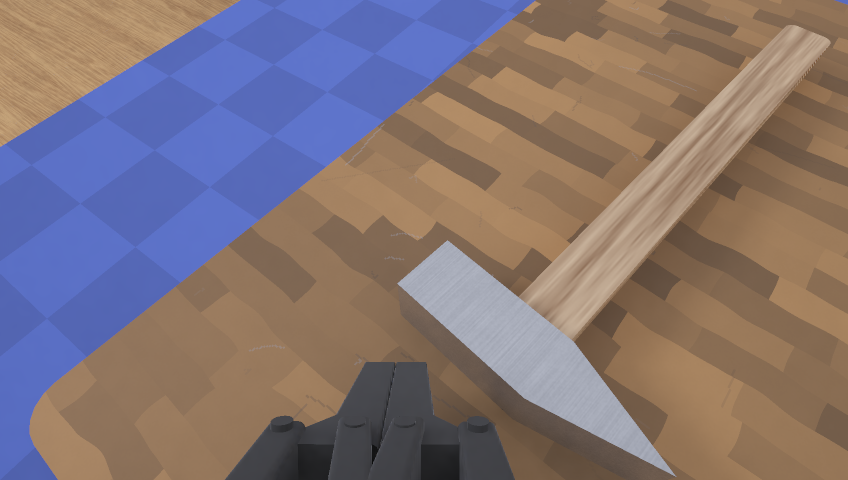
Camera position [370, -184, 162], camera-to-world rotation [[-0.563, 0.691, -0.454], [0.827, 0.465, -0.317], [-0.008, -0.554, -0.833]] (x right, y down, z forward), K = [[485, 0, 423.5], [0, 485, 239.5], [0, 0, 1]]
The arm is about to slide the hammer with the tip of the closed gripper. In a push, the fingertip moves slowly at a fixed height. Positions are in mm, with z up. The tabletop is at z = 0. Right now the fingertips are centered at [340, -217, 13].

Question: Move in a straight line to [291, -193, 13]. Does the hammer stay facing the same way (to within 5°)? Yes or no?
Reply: Yes
